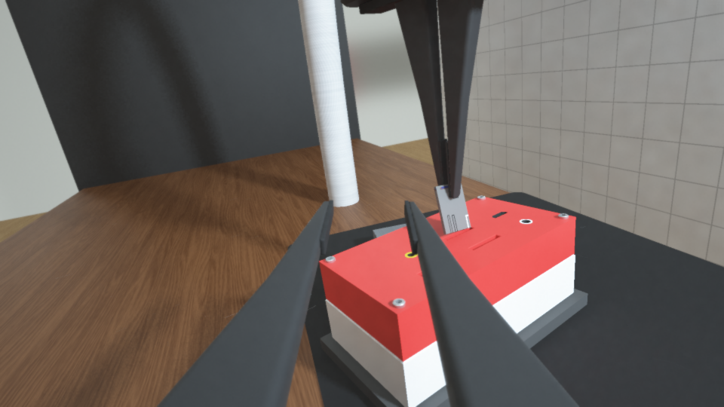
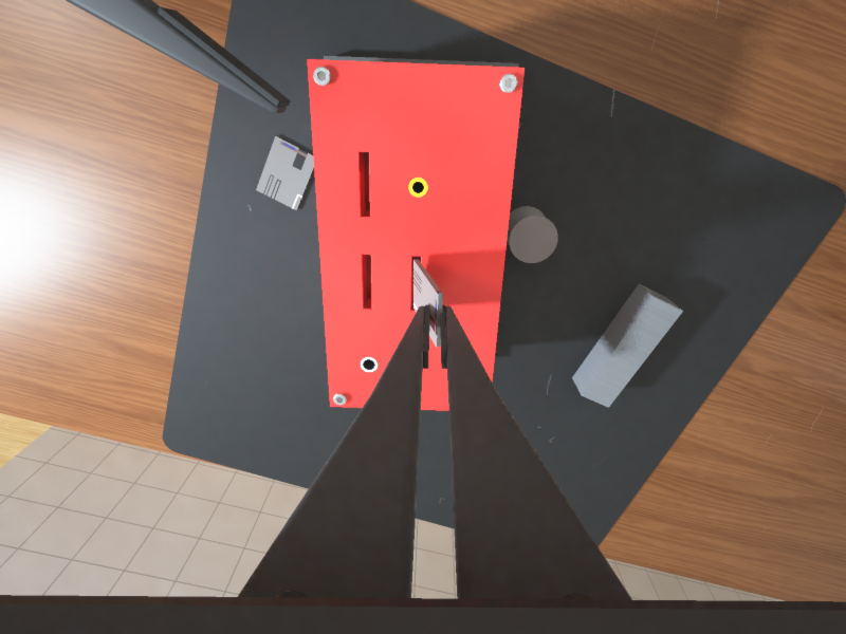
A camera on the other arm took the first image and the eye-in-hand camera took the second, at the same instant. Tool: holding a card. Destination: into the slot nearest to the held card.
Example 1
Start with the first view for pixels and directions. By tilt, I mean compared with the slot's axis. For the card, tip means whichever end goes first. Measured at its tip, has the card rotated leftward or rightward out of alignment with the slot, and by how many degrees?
Rightward, 8.7°

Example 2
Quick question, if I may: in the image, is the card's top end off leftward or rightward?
It is off 8.7° leftward.

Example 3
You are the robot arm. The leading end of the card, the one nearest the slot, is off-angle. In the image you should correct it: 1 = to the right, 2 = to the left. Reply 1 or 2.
2

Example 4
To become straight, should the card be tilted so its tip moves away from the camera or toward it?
It should be tilted so its tip moves away from the camera.

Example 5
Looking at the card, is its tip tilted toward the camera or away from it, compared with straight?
toward

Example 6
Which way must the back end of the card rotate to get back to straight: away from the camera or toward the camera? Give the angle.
Toward the camera, 18.4°
